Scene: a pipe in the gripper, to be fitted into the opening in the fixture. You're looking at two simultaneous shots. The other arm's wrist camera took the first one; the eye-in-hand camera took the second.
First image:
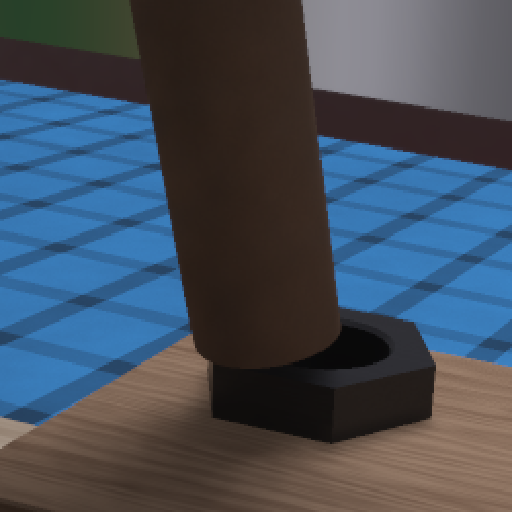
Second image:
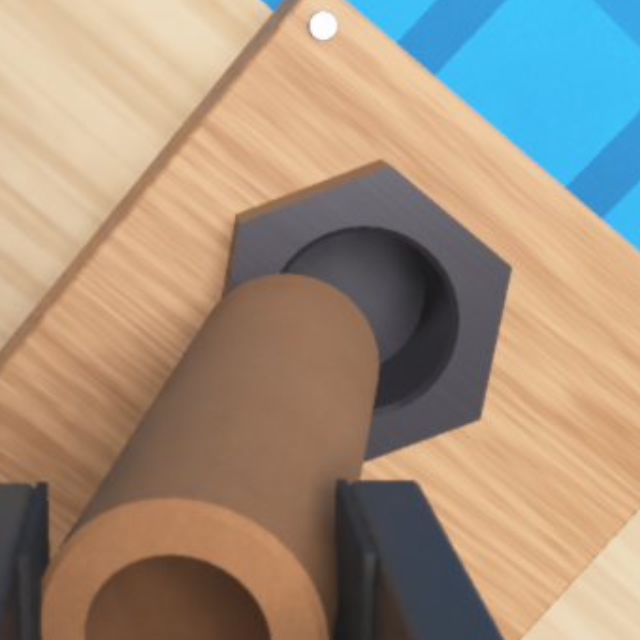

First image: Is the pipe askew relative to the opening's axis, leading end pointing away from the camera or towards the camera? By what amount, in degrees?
Away, 6°

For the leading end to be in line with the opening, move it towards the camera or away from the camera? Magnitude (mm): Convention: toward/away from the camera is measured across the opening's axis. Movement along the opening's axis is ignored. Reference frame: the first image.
Away, 8.8 mm

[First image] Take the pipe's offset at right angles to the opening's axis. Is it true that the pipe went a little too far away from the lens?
No

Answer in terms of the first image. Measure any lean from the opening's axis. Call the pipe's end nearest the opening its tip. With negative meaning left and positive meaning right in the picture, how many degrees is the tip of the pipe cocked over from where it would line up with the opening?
9°

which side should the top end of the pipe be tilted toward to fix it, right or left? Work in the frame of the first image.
right

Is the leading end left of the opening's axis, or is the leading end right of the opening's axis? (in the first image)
Left

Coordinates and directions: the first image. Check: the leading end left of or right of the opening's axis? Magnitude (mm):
Left, 10.5 mm
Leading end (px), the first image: [267, 333]
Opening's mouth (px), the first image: [319, 341]
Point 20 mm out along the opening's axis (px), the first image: [324, 247]
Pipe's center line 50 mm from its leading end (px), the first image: [229, 82]
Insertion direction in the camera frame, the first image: [-0.08, 0.89, 0.44]
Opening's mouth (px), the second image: [361, 323]
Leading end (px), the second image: [286, 363]
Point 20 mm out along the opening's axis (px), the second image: [379, 349]
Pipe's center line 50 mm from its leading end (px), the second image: [244, 471]
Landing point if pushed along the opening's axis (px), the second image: [284, 357]
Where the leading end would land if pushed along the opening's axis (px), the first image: [267, 353]
